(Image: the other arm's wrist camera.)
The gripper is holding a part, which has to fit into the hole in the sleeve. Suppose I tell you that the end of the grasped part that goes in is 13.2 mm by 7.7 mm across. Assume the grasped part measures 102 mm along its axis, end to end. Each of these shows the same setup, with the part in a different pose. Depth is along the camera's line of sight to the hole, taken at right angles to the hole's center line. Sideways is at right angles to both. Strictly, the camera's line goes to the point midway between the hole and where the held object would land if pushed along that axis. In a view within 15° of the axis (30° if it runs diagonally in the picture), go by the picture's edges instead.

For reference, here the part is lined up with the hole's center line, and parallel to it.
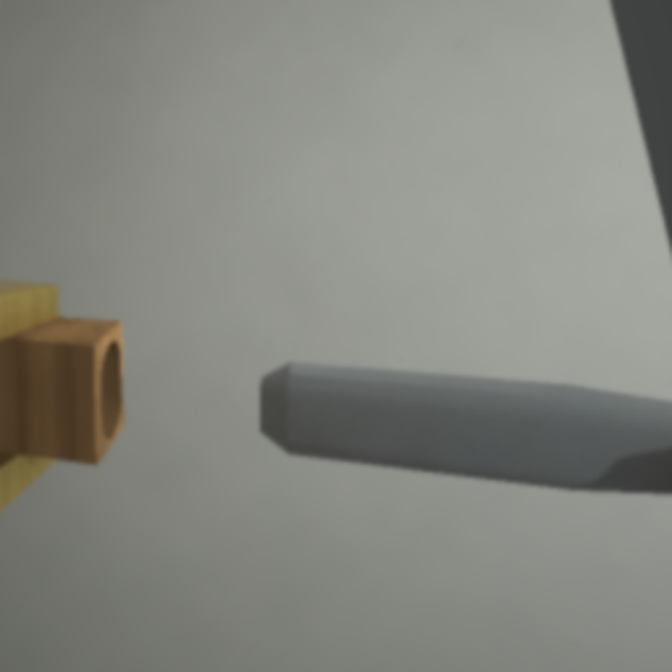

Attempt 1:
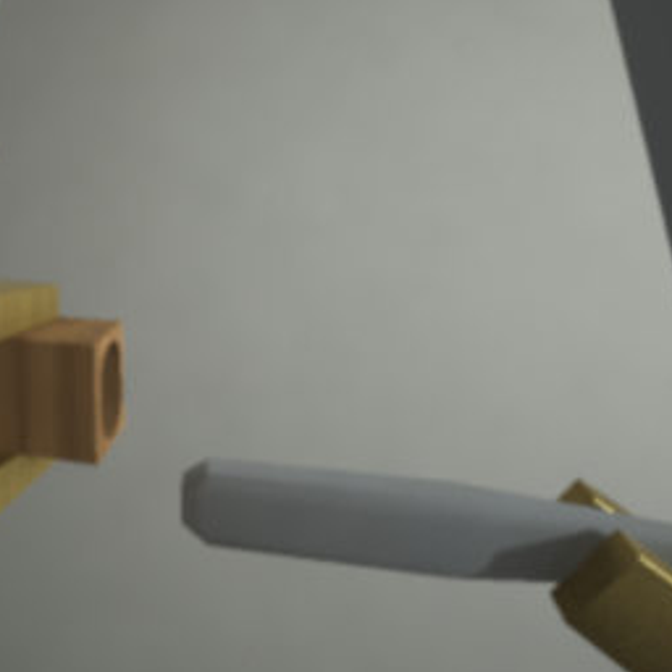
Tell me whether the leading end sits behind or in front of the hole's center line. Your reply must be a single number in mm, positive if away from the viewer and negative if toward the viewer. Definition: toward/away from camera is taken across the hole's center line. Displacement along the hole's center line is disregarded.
+9.9

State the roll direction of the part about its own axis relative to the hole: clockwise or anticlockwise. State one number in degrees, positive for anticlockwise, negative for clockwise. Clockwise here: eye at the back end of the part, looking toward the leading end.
0

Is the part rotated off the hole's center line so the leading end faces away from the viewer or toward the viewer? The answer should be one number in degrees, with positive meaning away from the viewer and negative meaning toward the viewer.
-3

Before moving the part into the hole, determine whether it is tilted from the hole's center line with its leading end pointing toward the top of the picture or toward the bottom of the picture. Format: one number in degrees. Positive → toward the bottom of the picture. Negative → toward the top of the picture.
+2

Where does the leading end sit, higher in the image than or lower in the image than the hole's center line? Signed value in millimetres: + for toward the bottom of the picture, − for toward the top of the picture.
+14.2

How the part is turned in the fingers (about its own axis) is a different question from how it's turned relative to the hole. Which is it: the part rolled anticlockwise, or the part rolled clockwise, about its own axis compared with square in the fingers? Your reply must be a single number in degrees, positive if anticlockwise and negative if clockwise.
0

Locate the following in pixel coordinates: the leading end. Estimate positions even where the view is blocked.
[183, 497]

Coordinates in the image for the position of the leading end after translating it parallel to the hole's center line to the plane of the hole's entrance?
[117, 487]

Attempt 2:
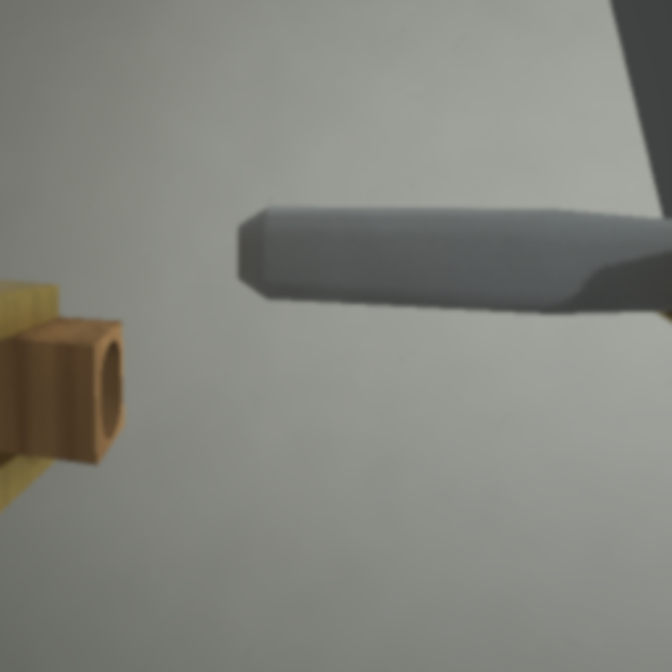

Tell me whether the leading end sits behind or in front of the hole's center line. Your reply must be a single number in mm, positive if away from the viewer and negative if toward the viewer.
-7.2

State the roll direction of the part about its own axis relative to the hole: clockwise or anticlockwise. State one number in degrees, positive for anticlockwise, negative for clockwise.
+1

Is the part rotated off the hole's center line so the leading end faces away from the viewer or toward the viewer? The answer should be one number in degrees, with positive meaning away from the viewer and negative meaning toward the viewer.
0

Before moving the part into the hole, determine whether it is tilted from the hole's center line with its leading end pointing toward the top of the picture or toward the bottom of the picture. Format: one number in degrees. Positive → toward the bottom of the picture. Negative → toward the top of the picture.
0

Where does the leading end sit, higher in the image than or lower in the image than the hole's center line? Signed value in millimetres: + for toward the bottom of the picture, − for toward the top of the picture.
-21.2

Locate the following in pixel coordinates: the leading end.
[239, 252]

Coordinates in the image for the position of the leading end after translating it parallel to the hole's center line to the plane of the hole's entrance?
[107, 248]

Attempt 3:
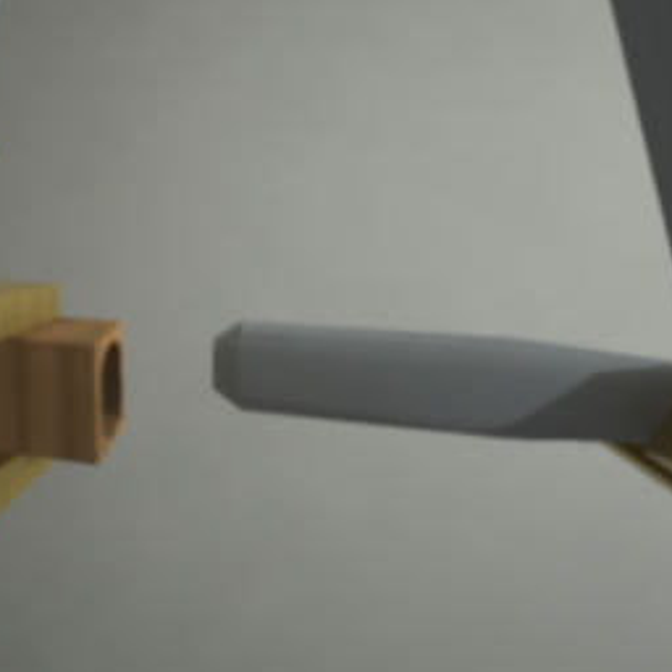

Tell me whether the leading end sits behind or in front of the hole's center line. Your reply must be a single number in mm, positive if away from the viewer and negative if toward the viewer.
-2.2

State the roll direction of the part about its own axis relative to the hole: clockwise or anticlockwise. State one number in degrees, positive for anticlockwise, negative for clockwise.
+1

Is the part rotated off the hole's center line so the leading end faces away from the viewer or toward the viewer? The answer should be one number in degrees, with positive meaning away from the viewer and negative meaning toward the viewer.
0

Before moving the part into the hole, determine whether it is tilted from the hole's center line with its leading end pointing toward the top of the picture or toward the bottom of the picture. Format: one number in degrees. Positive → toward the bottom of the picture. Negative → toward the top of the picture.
0

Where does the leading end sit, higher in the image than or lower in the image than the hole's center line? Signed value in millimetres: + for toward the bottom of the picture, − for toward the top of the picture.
-5.2

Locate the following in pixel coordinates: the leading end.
[214, 362]

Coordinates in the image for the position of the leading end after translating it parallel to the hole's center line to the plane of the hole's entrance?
[111, 353]

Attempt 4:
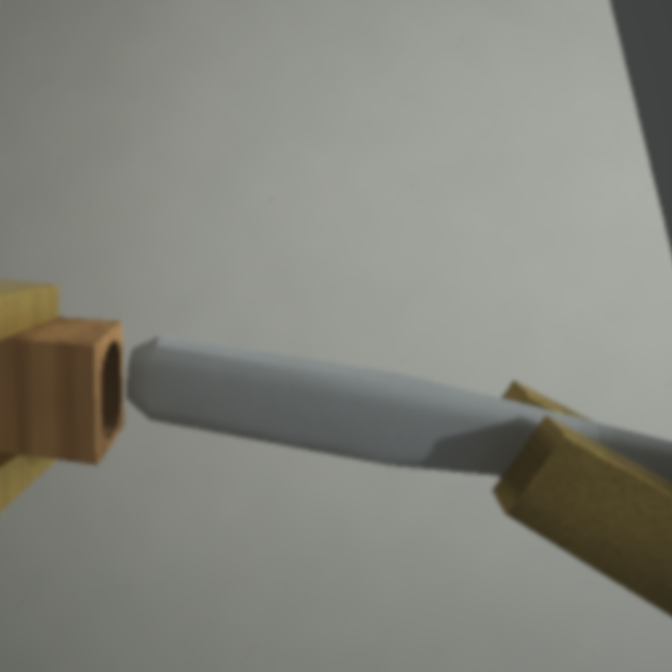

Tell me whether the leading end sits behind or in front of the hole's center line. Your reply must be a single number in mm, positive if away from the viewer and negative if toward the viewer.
-1.2

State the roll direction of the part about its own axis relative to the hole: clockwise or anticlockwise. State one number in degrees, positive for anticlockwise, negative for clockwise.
0

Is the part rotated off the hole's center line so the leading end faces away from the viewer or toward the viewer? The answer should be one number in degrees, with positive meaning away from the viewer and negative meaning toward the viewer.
-7

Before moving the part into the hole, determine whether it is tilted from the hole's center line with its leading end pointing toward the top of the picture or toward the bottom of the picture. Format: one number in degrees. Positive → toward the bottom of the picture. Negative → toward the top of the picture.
-4

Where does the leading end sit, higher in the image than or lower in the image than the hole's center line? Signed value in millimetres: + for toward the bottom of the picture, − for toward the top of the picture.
-2.7

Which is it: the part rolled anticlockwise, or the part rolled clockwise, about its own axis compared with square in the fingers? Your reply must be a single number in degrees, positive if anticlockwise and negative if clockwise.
0

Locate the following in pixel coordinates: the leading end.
[130, 372]

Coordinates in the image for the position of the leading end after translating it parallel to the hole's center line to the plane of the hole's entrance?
[111, 371]

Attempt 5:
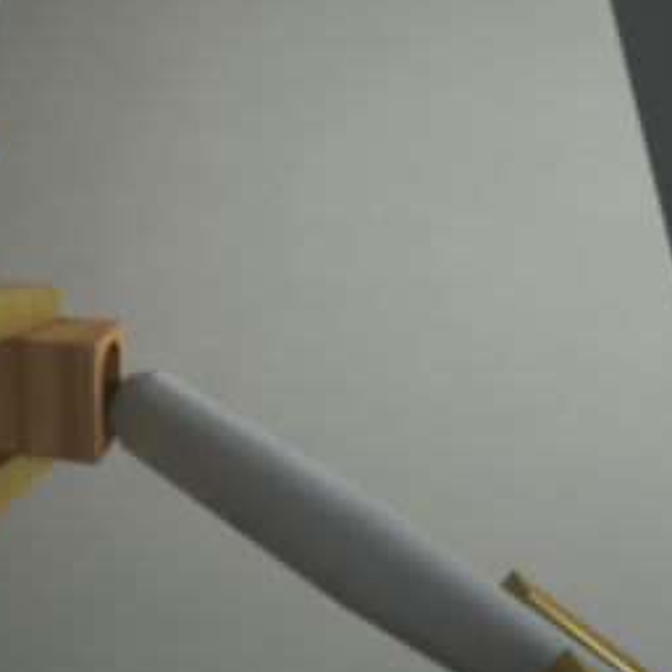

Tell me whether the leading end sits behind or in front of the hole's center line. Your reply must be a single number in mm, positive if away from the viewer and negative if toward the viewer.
+0.4

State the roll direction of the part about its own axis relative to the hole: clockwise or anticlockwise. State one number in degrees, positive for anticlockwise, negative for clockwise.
-11

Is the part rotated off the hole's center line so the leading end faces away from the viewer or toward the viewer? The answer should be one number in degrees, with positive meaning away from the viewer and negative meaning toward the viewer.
+9

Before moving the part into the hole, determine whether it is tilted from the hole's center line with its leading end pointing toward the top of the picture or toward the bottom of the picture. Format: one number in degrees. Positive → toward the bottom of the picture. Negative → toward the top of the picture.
-24

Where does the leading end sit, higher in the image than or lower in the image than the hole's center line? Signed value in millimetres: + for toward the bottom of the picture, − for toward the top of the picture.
+0.9

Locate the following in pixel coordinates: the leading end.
[122, 396]

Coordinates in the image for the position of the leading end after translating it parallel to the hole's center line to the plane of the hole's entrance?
[112, 395]

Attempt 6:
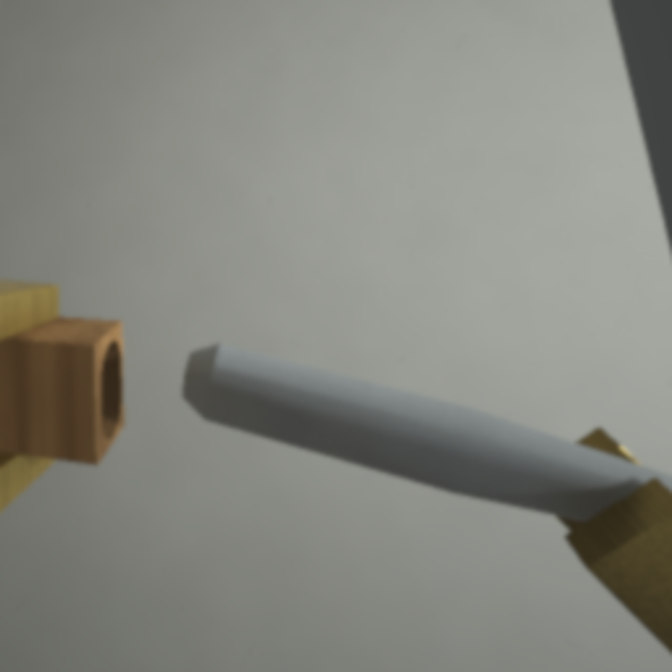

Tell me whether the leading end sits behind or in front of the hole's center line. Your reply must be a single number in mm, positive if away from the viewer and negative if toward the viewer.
-1.2

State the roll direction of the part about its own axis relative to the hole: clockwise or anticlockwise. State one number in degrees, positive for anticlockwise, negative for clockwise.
+26

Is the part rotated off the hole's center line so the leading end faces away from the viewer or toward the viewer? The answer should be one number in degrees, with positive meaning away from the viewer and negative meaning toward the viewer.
-5

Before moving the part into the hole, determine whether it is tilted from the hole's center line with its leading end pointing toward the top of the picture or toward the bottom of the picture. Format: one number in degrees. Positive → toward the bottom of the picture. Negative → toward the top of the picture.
-10

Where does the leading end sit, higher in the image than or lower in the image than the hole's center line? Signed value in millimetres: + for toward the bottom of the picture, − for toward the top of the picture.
-3.2

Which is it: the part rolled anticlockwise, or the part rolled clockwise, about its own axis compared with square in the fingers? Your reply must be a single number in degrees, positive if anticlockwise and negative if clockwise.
+26

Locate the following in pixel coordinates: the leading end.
[186, 374]

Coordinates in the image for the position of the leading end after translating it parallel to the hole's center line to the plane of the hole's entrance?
[111, 367]

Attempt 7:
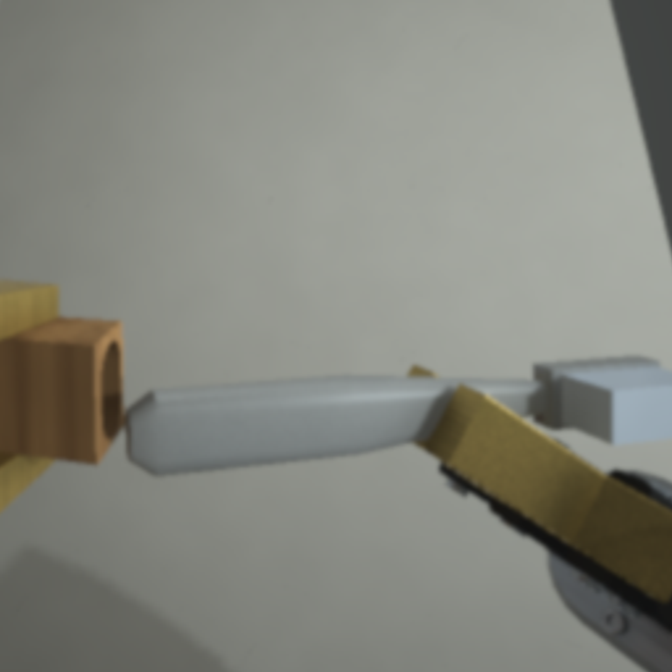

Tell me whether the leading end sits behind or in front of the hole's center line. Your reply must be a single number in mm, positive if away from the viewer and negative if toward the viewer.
+2.8

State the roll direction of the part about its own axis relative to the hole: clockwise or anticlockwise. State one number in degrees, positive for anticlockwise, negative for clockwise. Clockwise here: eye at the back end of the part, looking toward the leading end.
-4

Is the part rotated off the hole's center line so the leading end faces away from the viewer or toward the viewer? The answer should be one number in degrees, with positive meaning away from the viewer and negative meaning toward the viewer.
-26

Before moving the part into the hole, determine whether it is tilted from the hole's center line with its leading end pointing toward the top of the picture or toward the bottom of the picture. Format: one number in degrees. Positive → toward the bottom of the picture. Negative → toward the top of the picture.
+11

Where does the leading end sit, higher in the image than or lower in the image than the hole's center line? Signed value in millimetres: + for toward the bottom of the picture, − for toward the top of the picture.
+6.4

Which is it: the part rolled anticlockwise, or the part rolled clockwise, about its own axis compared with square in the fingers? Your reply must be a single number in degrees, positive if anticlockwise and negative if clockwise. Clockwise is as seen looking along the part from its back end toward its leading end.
0

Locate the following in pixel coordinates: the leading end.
[128, 434]

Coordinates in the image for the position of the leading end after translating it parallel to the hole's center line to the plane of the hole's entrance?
[112, 432]
